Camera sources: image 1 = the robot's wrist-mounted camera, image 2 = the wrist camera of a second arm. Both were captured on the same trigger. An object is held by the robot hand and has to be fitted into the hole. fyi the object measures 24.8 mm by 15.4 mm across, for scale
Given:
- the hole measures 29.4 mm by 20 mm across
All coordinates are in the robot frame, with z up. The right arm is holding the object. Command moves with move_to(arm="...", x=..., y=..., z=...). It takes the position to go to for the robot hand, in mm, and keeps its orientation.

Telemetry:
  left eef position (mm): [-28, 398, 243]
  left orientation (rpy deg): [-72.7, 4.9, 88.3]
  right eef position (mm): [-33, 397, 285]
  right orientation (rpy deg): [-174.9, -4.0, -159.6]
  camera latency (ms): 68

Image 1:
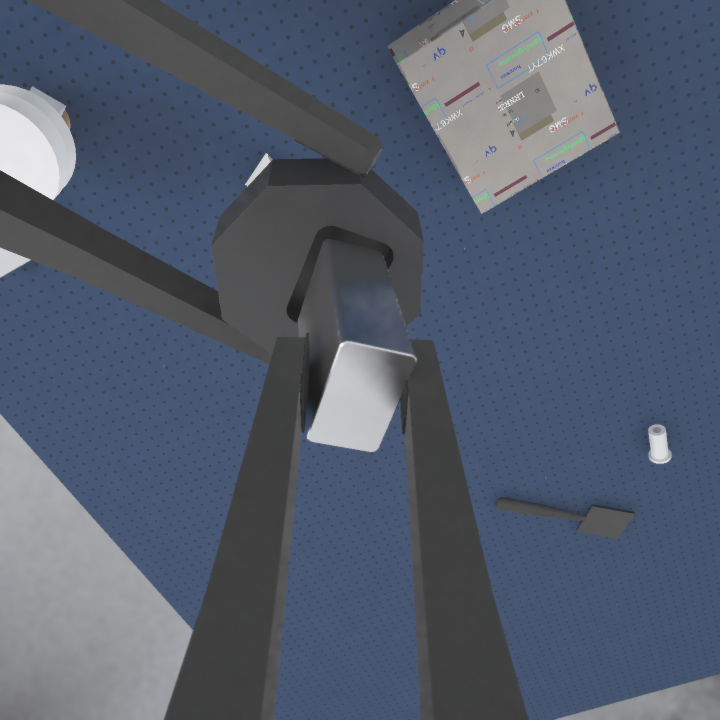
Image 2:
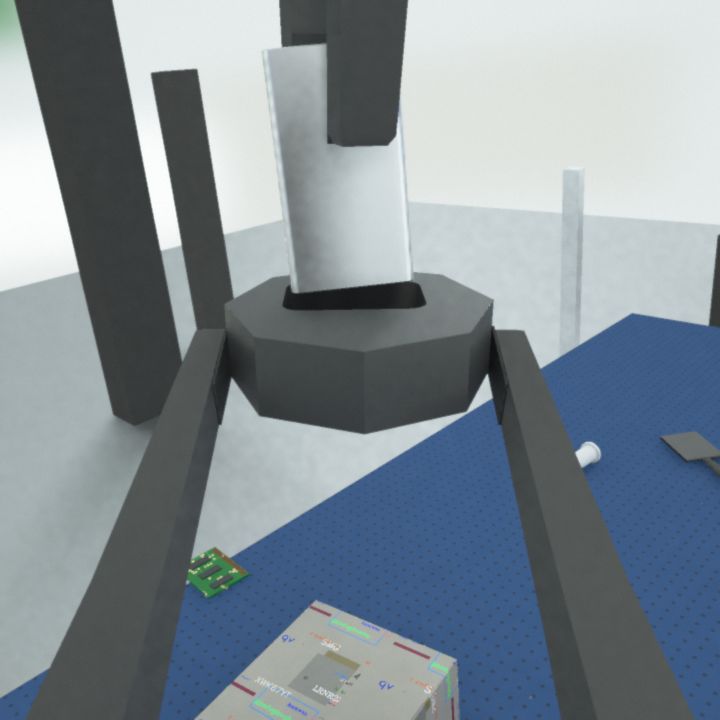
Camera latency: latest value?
68 ms
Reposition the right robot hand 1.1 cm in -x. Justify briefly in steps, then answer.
Now at [-33, 397, 285]
Move by [-11, 0, 0]
x: -33 - 11 = -44
y: 397 + 0 = 397
z: 285 + 0 = 285
So: move_to(arm="right", x=-44, y=397, z=285)
